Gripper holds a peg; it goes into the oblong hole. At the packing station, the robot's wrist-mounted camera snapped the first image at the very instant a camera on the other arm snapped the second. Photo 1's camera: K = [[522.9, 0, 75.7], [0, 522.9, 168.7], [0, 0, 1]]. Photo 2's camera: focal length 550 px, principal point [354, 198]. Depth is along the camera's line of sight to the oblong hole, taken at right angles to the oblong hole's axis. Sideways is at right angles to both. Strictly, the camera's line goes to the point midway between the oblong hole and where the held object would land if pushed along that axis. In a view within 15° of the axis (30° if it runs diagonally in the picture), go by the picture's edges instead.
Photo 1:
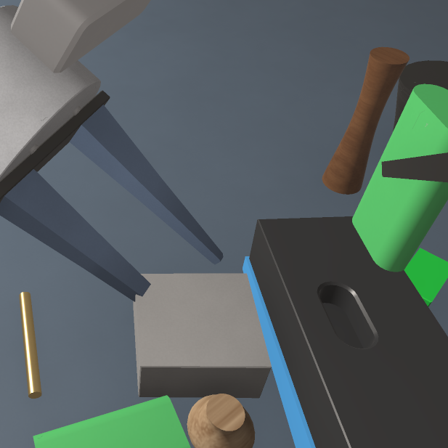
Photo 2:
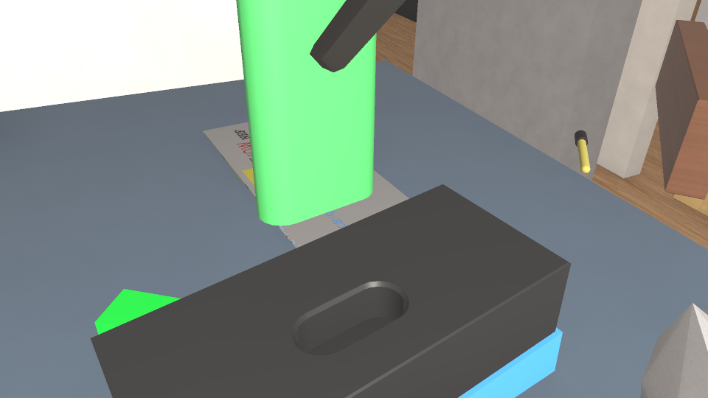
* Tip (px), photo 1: [378, 241]
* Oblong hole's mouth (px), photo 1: [346, 313]
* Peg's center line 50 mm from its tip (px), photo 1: [440, 126]
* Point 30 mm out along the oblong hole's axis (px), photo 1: [368, 258]
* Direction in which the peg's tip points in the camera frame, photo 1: [0.02, 0.76, 0.65]
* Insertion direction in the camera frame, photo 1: [0.05, 0.80, 0.60]
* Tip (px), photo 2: [317, 200]
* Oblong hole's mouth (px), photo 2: [351, 316]
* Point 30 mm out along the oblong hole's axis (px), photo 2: [345, 216]
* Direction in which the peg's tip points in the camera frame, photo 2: [0.00, 0.87, 0.50]
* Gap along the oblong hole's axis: 33.9 mm
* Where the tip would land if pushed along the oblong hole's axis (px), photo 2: [327, 314]
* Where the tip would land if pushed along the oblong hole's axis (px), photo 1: [352, 303]

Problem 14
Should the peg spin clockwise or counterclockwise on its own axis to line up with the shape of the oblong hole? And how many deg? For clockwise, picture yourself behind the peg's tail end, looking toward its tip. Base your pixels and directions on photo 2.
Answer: Clockwise, 1°

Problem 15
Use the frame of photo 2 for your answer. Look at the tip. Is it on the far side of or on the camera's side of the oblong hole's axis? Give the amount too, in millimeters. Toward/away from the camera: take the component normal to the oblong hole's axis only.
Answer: Far side, 1.3 mm

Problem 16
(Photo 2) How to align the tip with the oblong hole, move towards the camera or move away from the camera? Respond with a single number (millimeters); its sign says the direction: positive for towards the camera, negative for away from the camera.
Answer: 1.3

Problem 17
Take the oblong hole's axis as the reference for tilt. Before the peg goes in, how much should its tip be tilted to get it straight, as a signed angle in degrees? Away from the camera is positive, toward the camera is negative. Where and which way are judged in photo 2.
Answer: +4°

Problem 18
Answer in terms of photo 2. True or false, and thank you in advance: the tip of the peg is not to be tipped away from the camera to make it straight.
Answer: False

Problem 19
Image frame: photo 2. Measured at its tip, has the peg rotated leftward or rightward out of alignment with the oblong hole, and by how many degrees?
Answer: Leftward, 3°

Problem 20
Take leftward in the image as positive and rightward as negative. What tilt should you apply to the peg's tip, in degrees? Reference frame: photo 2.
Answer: -3°
